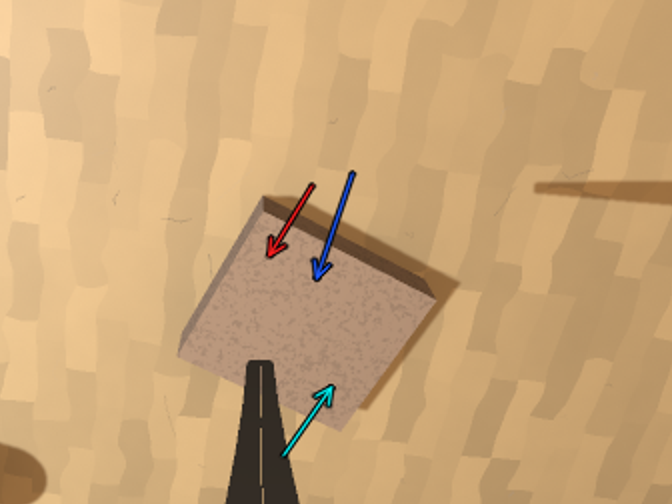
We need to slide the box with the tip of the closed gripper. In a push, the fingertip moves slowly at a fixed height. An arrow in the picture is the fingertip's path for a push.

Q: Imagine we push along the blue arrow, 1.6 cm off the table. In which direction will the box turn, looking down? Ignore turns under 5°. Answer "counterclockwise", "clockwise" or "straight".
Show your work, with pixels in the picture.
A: The push goes from [352, 173] to [316, 277].
In the picture, it goes mostly down.
The center of mass is at [302, 317]. Projected to the push's height, it's at [303, 321].
The push's line passes through the center of mass.
Pushing down, through the center of mass, slides it with almost no turn.
Answer: straight
